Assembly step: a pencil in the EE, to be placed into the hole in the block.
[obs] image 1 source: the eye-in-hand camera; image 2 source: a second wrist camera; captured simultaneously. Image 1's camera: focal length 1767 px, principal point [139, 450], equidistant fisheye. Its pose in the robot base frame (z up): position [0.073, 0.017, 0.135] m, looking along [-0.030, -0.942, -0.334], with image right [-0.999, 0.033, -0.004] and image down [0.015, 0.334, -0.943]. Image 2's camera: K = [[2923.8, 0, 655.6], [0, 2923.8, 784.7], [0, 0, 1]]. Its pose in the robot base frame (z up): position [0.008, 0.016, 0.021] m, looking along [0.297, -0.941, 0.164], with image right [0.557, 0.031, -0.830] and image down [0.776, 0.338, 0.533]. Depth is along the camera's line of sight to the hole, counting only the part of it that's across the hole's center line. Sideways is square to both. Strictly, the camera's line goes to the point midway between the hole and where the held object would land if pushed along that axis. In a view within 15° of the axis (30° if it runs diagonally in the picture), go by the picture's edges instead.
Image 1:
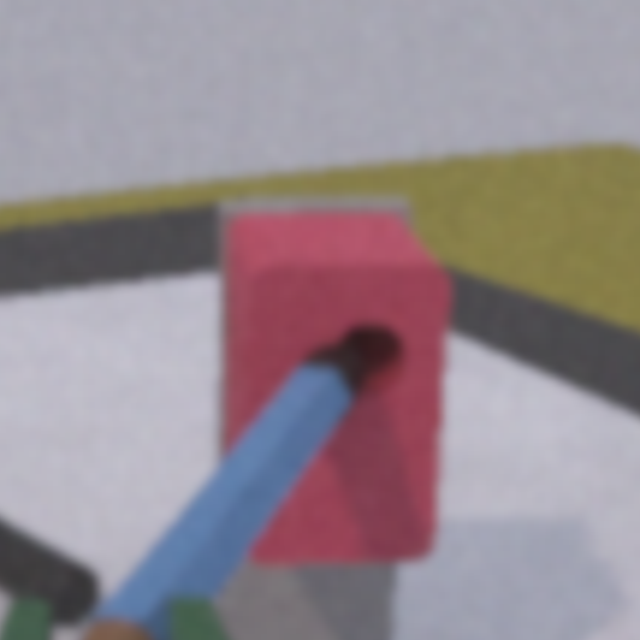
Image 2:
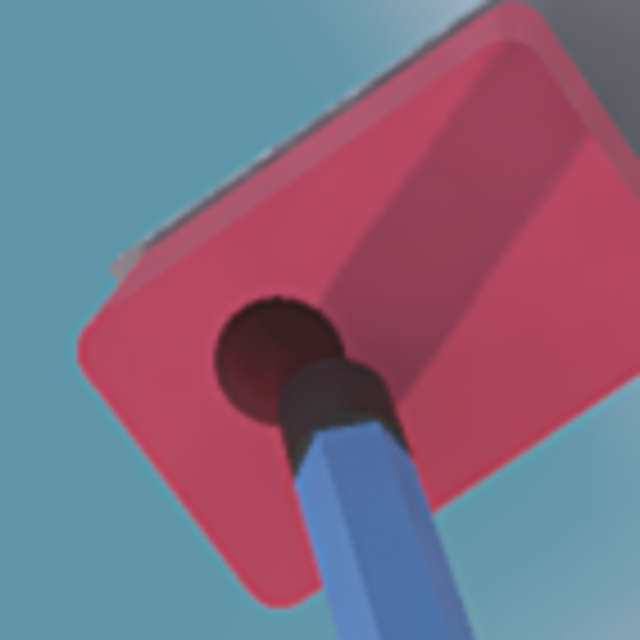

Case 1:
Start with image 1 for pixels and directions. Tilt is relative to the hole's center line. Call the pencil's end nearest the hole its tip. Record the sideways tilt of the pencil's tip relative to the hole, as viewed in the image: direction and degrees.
Right, 18.6°
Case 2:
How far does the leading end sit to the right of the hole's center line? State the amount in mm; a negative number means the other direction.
-5
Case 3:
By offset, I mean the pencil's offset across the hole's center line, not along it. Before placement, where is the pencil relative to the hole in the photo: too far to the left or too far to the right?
It's too far to the left.
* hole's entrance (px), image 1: [368, 359]
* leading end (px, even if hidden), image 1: [334, 374]
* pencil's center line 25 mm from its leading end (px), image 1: [290, 433]
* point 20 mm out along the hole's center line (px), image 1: [393, 403]
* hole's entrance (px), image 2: [280, 362]
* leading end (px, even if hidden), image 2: [332, 404]
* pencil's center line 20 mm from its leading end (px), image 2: [373, 534]
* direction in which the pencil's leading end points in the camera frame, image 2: [-0.24, -0.58, 0.78]
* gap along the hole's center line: 1 mm
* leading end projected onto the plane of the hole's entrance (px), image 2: [334, 400]
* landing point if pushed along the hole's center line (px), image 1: [333, 371]
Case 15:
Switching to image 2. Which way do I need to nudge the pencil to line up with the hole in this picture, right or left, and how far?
Left, 4 mm
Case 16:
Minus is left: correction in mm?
-4 mm
